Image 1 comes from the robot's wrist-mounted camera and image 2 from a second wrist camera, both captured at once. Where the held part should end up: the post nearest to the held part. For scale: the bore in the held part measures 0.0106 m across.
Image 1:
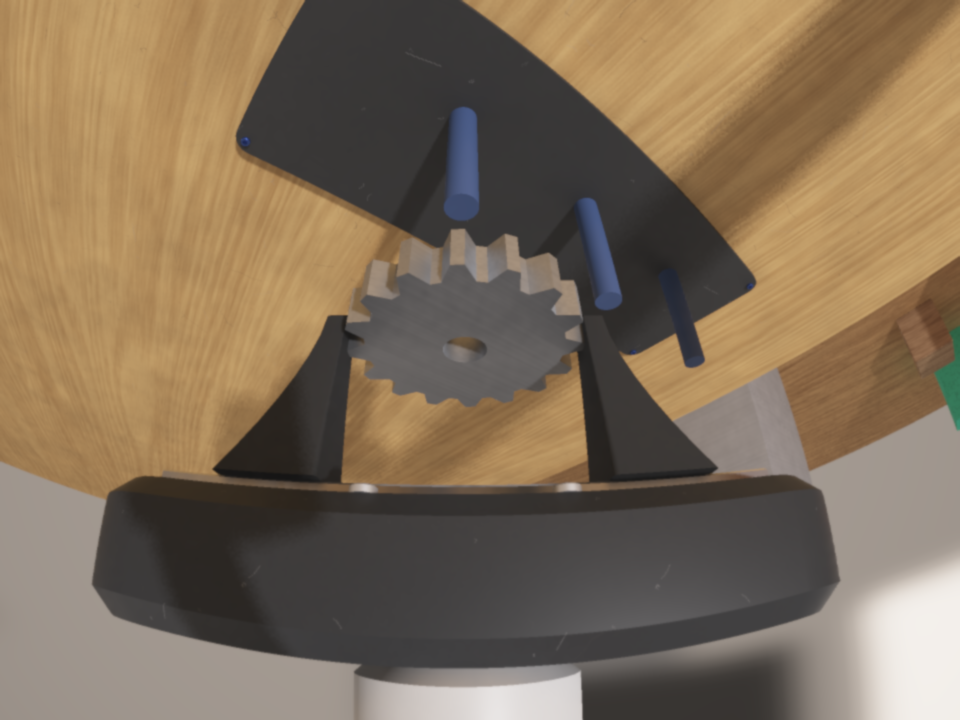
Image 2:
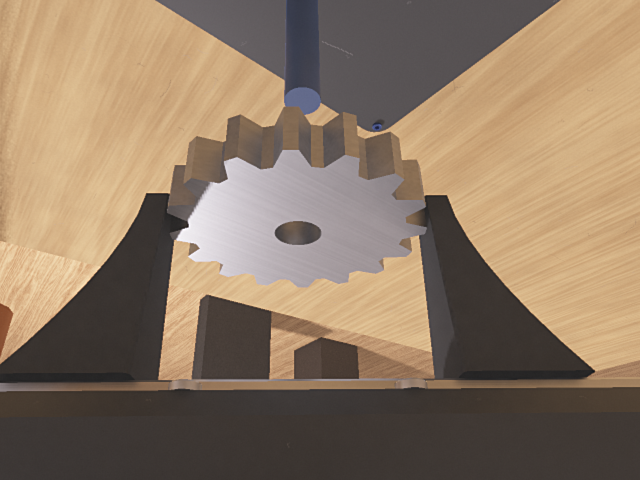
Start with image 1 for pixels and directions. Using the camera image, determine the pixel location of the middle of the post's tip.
(461, 207)
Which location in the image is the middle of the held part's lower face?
(465, 316)
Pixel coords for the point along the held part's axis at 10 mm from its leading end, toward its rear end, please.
(465, 348)
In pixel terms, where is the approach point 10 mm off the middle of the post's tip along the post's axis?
(461, 229)
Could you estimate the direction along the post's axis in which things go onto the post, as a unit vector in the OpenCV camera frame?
[-0.02, -0.84, 0.54]
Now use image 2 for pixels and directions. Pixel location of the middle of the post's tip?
(302, 101)
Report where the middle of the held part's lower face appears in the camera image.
(298, 195)
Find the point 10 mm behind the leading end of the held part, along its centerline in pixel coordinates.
(298, 231)
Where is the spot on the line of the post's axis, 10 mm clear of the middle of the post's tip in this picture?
(302, 128)
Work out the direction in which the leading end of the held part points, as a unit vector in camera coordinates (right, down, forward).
[-0.01, -0.87, 0.50]
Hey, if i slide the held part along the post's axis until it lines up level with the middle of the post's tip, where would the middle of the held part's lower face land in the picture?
(298, 86)
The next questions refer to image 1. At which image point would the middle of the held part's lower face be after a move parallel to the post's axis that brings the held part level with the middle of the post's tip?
(465, 221)
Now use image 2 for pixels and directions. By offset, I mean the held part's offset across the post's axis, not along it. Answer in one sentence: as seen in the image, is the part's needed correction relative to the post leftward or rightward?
Its needed correction is rightward.
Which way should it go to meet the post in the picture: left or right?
Right
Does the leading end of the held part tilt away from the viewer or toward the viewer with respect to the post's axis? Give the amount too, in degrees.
Toward, 1 degree
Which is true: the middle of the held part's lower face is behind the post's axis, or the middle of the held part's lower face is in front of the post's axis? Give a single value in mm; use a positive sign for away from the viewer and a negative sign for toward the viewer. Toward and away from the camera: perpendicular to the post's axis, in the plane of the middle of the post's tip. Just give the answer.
-5.3
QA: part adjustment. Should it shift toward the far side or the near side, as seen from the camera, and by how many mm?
Far side, 5.3 mm
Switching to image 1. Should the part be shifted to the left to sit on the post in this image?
Yes
